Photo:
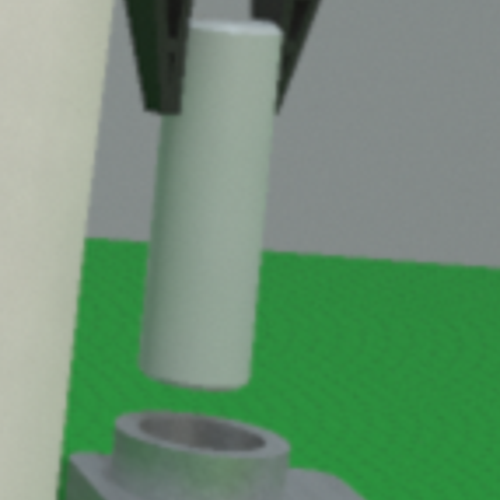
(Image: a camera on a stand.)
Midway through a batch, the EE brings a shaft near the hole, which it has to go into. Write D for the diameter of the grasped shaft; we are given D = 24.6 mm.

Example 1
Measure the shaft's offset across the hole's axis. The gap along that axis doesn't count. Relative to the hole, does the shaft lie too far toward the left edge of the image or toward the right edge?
It lies too far toward the left edge.

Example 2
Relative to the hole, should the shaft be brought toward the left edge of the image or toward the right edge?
It should be brought toward the right edge.
